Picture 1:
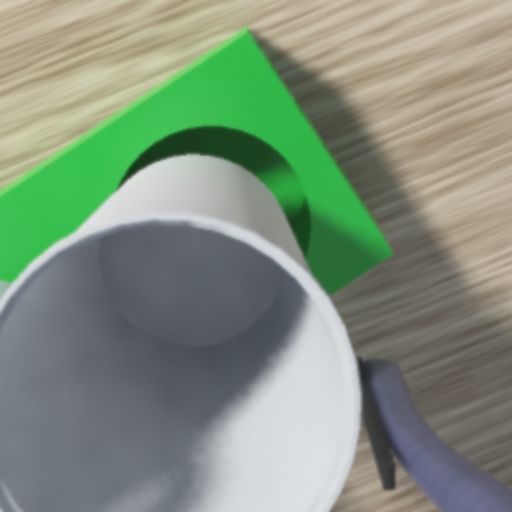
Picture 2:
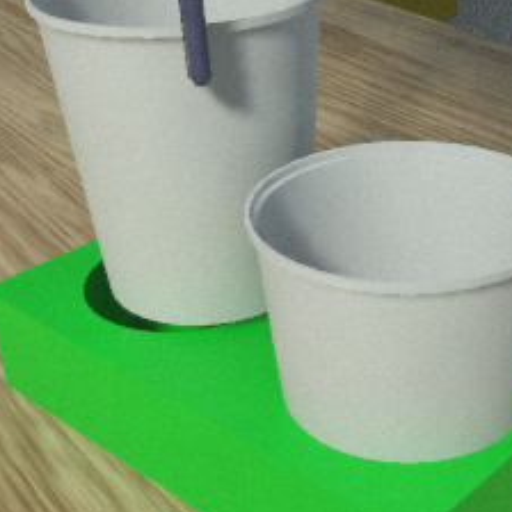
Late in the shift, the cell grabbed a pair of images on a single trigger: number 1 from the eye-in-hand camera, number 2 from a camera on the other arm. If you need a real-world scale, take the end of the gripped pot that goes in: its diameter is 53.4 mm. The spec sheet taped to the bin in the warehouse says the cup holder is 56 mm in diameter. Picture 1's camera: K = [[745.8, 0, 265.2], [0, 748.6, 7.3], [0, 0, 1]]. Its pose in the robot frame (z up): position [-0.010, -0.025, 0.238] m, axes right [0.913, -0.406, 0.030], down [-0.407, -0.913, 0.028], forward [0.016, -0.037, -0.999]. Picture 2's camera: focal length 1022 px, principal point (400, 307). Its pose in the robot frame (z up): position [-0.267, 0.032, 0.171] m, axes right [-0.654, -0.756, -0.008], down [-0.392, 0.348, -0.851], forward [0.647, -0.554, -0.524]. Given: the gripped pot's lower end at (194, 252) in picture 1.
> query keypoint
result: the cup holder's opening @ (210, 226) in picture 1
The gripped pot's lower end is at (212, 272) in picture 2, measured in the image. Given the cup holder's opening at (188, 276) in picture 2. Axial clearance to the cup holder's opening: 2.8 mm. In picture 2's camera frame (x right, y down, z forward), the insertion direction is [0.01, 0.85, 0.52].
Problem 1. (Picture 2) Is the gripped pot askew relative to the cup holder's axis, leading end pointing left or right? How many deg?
0°

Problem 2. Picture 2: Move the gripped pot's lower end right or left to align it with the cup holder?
Left

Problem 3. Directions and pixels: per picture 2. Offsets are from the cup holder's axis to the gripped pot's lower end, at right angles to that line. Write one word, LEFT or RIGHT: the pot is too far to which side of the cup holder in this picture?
RIGHT

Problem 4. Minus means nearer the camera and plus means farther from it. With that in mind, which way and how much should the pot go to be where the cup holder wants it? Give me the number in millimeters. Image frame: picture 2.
+4.0 mm

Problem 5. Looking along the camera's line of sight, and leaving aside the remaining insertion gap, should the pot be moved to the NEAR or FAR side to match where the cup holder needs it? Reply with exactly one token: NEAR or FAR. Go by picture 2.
FAR
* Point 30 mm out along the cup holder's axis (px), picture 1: (205, 266)
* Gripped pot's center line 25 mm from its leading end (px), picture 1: (187, 288)
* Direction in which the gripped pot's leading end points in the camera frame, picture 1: [-0.03, -0.03, 1.00]
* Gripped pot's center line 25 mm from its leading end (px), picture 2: (202, 187)
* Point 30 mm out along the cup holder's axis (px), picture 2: (175, 176)
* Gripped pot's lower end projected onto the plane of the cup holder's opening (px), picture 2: (213, 281)
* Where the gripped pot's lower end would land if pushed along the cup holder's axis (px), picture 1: (194, 248)

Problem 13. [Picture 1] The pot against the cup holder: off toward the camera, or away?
away

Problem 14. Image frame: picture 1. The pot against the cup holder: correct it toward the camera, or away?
toward the camera
